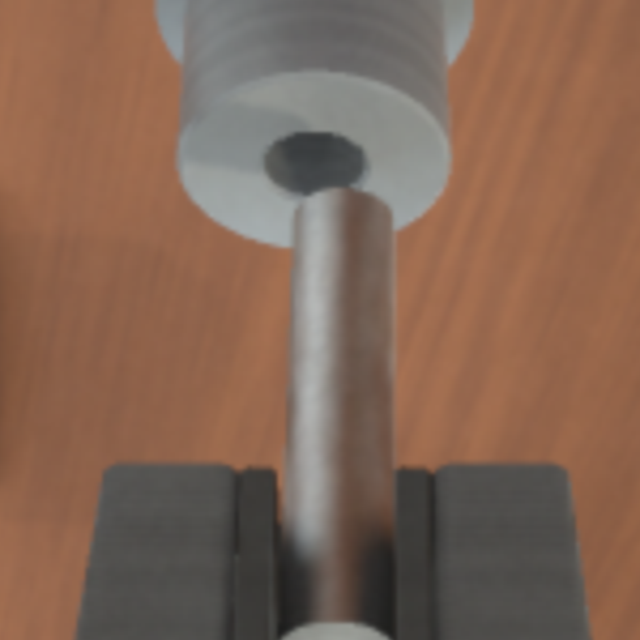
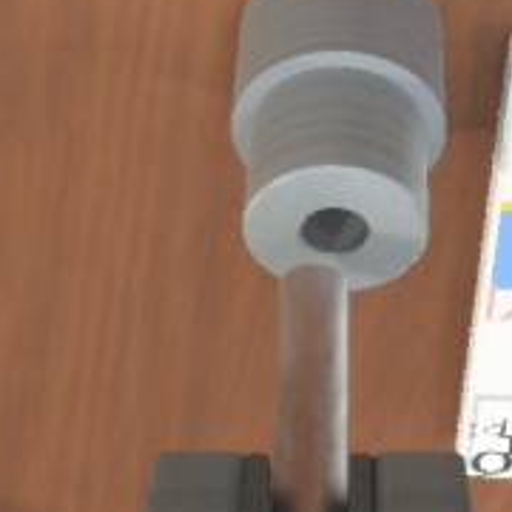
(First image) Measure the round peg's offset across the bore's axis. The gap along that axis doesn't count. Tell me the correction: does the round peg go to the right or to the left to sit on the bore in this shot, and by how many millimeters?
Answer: To the left, 1.9 millimeters
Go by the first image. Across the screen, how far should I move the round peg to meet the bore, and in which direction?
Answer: 1.9 mm to the left
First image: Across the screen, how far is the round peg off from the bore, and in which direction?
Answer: 1.9 mm to the right
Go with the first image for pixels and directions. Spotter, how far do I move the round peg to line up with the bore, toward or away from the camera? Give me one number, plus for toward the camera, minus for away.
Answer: -1.4 mm
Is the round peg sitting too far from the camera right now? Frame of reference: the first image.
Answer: No
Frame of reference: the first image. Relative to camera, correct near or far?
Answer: Far
